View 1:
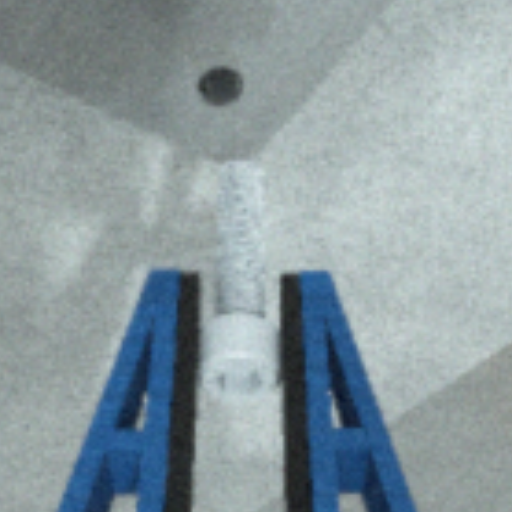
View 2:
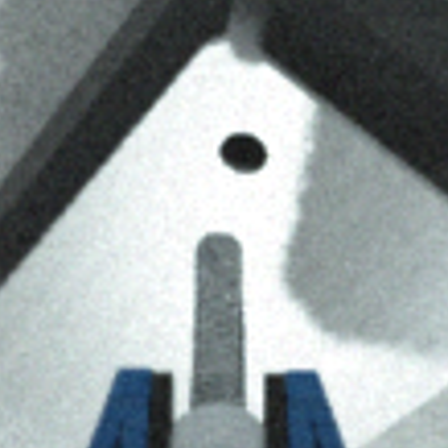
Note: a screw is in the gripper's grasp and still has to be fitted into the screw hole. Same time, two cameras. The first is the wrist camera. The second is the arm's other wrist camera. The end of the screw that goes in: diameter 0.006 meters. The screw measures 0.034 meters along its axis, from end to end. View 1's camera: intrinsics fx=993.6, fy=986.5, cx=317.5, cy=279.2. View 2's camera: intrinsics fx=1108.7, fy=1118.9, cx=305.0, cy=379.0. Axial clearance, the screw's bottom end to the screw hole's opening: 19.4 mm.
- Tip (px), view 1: [241, 175]
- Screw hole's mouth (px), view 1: [220, 87]
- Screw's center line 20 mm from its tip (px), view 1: [240, 286]
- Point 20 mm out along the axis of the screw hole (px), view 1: [239, 177]
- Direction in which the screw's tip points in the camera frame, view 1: [-0.05, -0.73, 0.68]
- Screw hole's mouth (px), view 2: [244, 153]
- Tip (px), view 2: [219, 248]
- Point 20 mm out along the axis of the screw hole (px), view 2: [220, 253]
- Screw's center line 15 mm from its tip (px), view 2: [219, 339]
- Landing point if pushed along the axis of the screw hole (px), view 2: [242, 152]
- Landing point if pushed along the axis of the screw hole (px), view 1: [222, 88]

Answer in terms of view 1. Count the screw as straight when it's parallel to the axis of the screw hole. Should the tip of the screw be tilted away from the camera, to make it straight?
No

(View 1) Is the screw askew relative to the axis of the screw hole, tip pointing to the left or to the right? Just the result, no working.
Right
